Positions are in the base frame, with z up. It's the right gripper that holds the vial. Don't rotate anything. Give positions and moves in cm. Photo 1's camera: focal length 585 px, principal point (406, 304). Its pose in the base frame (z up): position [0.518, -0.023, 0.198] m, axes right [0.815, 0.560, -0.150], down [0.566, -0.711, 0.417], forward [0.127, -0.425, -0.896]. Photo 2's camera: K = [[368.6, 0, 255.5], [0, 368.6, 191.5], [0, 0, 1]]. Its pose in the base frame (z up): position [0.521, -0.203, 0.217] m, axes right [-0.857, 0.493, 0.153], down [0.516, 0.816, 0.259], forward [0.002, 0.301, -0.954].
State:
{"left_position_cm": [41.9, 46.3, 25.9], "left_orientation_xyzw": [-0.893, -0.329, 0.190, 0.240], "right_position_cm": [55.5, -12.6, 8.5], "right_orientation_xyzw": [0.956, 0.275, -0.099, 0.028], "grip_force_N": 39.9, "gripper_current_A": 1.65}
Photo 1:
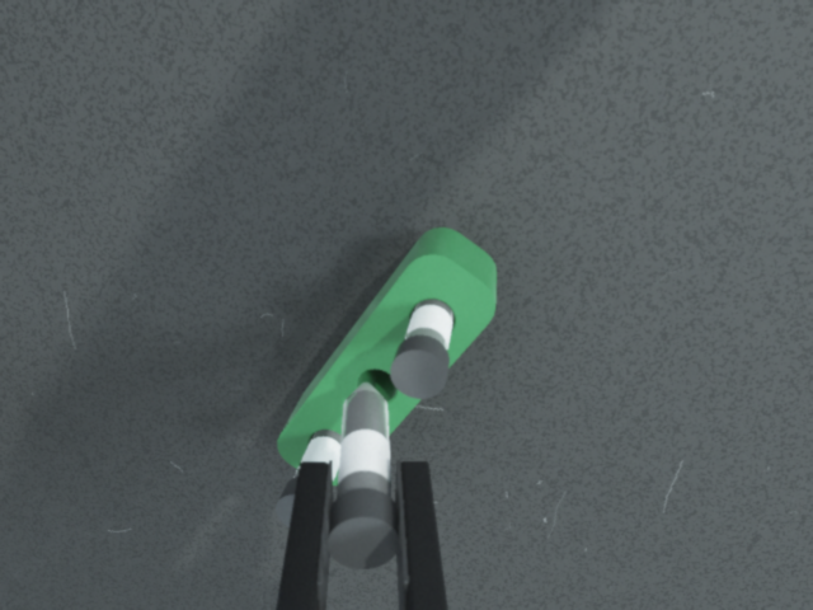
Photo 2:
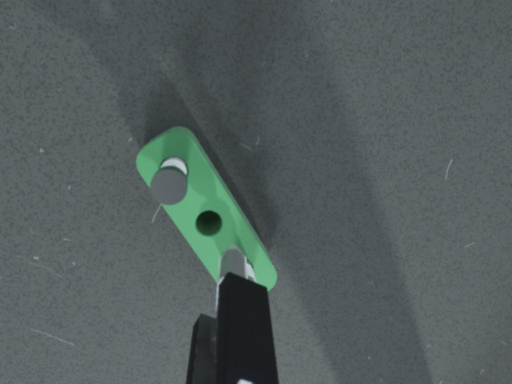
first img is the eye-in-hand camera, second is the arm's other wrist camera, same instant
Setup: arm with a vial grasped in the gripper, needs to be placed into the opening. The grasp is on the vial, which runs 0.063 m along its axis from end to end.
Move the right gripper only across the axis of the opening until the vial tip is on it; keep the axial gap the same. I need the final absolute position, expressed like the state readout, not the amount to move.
[56.2, -13.7, 8.5]
